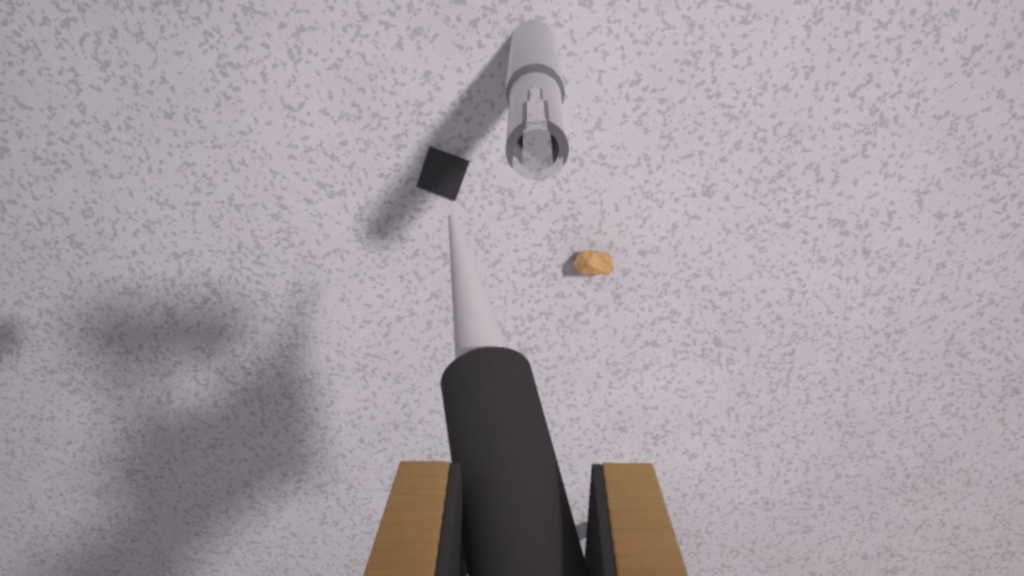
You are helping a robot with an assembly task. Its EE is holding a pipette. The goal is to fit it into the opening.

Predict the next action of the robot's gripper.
Tilt the pipette's back end 13.0° left and 9.2° closer to the camera, pivoting on its tip. Shift the pipette 19.2 mm right and 8.0 mm closer to the camera. Then push it straight in.
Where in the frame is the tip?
[452, 216]
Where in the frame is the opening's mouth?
[537, 150]
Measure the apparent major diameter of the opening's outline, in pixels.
44 px
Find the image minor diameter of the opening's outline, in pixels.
42 px
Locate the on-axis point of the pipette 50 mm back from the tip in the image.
[486, 379]
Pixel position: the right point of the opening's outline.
[558, 152]
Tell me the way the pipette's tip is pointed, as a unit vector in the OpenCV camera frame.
[-0.19, -0.66, 0.73]
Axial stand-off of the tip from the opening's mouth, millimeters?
28.8 mm
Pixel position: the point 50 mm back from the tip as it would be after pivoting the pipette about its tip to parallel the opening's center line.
[423, 345]
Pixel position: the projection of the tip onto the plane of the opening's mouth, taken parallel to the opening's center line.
[463, 170]
